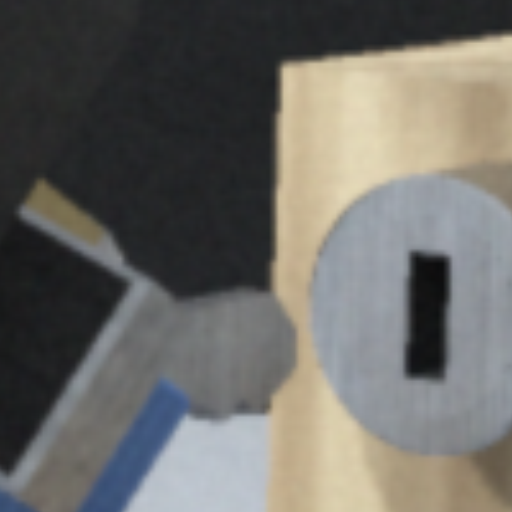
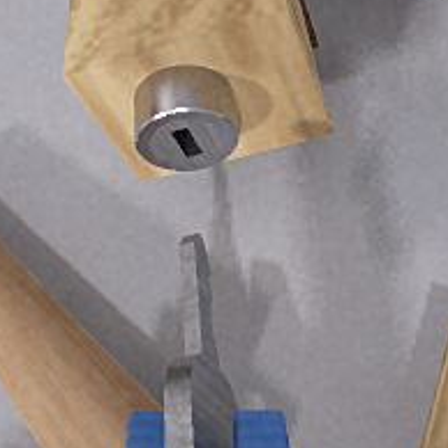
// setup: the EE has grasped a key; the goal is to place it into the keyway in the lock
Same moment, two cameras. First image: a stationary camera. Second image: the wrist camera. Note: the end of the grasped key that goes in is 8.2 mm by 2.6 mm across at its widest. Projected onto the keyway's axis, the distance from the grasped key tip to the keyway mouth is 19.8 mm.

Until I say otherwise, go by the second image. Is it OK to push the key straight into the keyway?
Yes. It's lined up and straight, so push it straight in.
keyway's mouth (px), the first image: x=428, y=316
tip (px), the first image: x=280, y=347
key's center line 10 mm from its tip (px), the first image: x=199, y=365
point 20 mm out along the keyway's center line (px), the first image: x=278, y=349
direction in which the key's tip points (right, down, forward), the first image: [0.50, -0.14, 0.86]
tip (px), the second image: x=193, y=237
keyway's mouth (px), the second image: x=187, y=142
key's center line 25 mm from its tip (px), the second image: x=205, y=397
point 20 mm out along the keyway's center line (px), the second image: x=194, y=239
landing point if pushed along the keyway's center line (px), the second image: x=186, y=142
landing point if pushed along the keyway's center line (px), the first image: x=428, y=314
